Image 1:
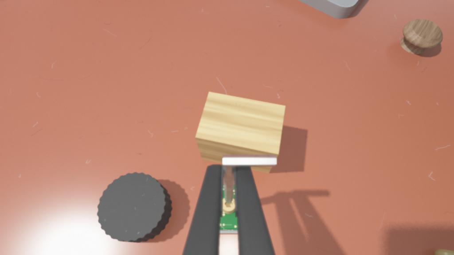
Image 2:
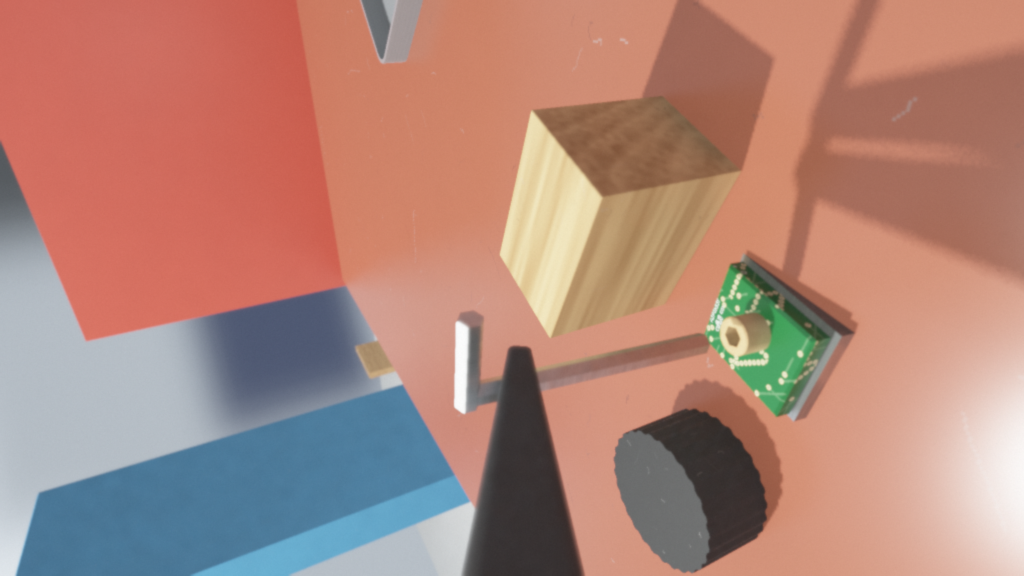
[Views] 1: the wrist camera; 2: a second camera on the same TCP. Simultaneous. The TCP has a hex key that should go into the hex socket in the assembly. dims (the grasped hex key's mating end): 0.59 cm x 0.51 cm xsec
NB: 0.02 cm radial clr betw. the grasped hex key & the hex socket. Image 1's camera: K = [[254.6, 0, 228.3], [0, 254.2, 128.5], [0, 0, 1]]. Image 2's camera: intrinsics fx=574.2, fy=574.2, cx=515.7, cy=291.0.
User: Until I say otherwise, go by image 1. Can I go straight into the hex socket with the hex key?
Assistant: Yes. It's lined up and straight, so push it straight in.
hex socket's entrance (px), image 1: [228, 203]
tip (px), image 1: [228, 199]
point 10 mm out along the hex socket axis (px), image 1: [228, 199]
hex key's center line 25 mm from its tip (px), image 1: [228, 188]
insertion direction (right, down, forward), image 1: [0.00, 0.53, 0.85]
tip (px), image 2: [704, 342]
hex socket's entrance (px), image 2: [732, 336]
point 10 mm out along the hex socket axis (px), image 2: [702, 343]
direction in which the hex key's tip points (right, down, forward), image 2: [0.93, -0.16, 0.32]
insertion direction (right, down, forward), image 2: [0.93, -0.15, 0.32]
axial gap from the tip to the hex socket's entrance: 9 mm
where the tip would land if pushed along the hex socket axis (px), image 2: [732, 336]
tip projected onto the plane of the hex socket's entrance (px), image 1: [228, 203]

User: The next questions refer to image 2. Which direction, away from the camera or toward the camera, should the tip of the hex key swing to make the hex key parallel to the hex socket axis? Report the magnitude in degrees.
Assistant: 0 deg
